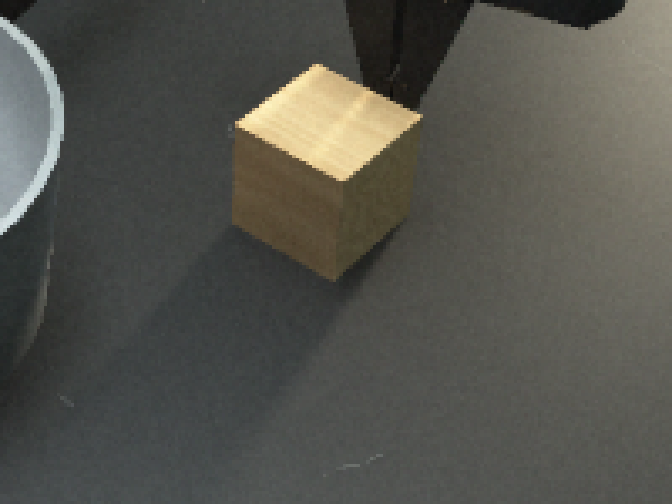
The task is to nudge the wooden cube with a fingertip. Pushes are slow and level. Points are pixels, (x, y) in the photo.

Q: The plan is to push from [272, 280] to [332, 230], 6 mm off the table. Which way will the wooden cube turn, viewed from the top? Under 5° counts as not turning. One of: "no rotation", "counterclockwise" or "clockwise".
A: counterclockwise
